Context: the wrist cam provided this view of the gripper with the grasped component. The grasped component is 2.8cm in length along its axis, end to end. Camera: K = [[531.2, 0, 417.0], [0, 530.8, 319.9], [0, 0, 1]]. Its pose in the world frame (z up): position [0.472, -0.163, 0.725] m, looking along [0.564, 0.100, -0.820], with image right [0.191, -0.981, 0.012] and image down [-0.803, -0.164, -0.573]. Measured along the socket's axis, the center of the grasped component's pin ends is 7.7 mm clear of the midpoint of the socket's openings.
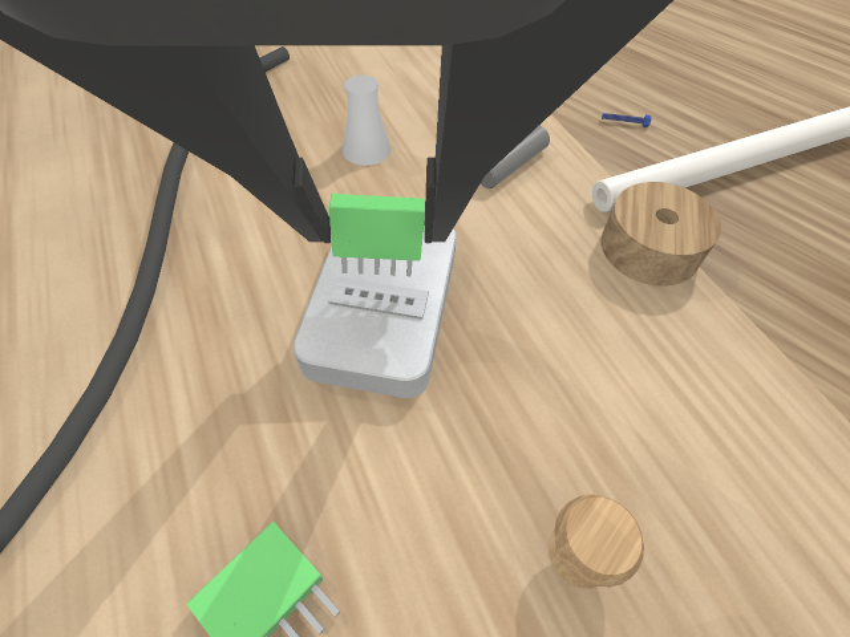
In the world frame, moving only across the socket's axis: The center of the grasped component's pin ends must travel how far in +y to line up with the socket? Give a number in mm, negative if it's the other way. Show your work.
Move right ≈ 0.1 mm, along [0.29, -0.96, 0.00]
Move away from the camera ≈ -3.3 mm, along [0.96, 0.29, 0.00]
y: 0.1 × -0.96 + -3.3 × 0.29 = -1.1 mm
Answer: -1.1
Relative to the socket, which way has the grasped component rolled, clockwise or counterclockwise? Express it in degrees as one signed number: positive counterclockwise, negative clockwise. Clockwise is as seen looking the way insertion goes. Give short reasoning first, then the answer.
Across its bottom, its midline runs from (342, 271) to (411, 274)
Matched to the socket, that would run from (343, 267) to (410, 279)
So it's rolled about 11° counterclockwise
Answer: +11
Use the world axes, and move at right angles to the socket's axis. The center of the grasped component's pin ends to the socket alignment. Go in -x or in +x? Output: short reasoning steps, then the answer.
Move right ≈ 0.1 mm, along [0.29, -0.96, 0.00]
Move away from the camera ≈ -3.3 mm, along [0.96, 0.29, 0.00]
x: 0.1 × 0.29 + -3.3 × 0.96 = -3.1 mm
Answer: -x
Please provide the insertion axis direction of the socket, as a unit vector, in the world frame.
[0.00, 0.00, -1.00]
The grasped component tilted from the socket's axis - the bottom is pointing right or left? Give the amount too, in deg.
4 degrees left
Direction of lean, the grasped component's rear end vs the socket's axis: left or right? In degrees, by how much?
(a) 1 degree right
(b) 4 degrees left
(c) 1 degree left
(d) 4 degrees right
d
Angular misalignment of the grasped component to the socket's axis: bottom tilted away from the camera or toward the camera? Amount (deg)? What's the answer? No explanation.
4 degrees toward
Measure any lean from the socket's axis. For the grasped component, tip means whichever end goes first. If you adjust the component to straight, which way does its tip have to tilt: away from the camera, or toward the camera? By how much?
Away from the camera, 4 degrees
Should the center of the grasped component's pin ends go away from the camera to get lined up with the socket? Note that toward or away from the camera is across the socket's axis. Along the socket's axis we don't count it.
no
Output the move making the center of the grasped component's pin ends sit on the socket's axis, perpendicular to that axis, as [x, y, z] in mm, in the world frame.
[-3.2, -1.1, 0.0]
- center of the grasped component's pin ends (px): (376, 273)
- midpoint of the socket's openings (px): (379, 296)
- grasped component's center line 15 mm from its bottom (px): (377, 237)
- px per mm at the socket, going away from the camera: 2.4
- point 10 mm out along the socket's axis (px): (377, 276)
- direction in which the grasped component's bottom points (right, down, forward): [-0.07, 0.64, 0.77]
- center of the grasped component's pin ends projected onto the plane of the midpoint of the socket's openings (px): (378, 288)
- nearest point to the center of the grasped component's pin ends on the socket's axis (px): (377, 281)
